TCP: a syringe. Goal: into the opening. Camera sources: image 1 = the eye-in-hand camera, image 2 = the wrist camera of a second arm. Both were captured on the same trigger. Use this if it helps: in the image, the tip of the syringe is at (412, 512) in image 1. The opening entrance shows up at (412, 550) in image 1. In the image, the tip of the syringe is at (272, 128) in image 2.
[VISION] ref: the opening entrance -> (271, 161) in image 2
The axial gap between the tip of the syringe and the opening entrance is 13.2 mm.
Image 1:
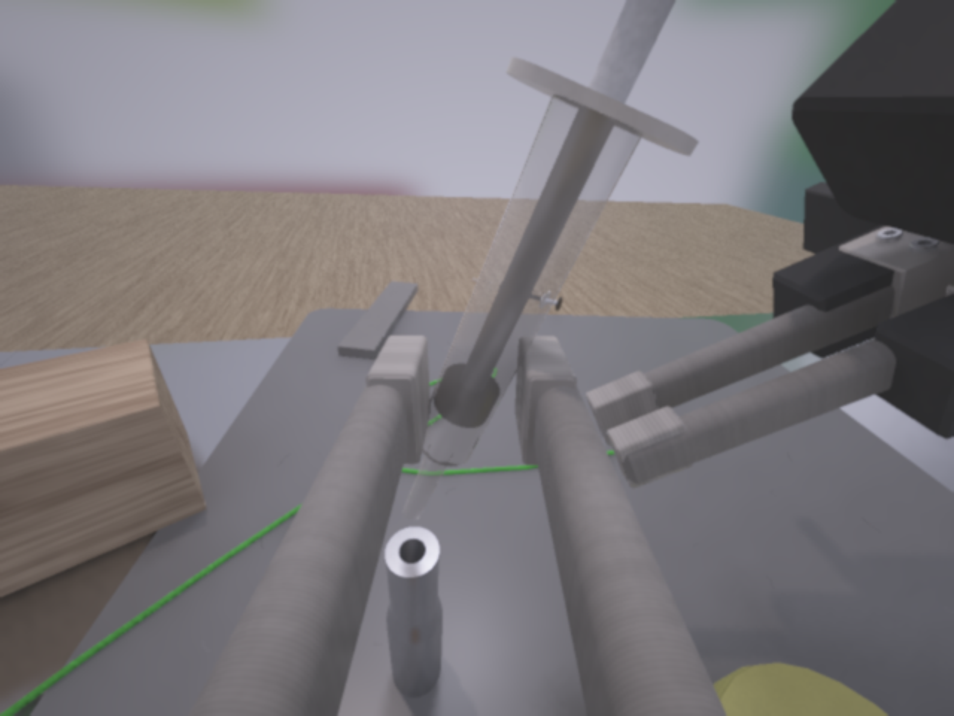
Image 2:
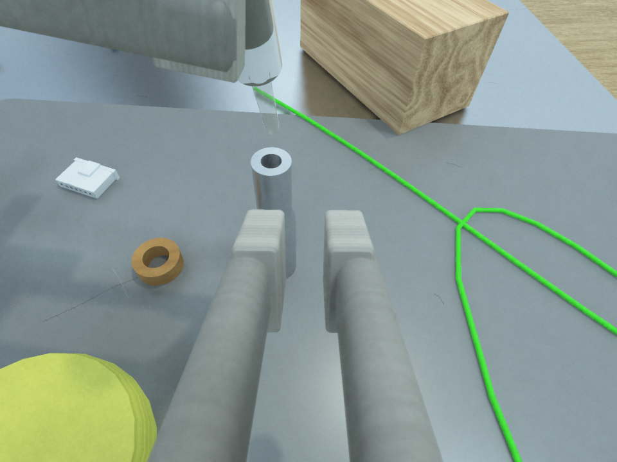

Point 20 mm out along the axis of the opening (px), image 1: (410, 496)
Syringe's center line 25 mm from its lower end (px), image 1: (445, 440)
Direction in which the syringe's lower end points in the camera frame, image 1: [-0.35, 0.77, 0.53]
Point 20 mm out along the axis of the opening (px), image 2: (267, 108)
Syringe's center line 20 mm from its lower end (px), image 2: (260, 79)
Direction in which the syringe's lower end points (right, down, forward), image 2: [0.06, 0.33, 0.94]
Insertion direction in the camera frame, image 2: [-0.03, 0.59, 0.81]
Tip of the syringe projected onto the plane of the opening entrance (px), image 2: (274, 161)
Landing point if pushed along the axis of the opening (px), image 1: (413, 546)
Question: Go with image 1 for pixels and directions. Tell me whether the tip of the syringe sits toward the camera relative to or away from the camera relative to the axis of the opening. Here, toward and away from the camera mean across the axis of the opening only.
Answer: Away
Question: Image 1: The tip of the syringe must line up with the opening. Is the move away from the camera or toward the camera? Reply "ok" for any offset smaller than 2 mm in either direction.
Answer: ok
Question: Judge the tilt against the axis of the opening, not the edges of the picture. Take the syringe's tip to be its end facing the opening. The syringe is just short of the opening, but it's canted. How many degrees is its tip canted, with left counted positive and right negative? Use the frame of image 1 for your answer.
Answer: +16°
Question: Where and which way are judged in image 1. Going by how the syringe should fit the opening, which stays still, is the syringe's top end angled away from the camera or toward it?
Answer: The top end is angled 6 degrees toward the camera.
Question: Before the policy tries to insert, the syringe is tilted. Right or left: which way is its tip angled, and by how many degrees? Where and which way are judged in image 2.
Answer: Right, 6 degrees
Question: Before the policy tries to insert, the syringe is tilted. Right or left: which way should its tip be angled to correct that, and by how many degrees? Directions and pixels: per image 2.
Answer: Left, 6 degrees
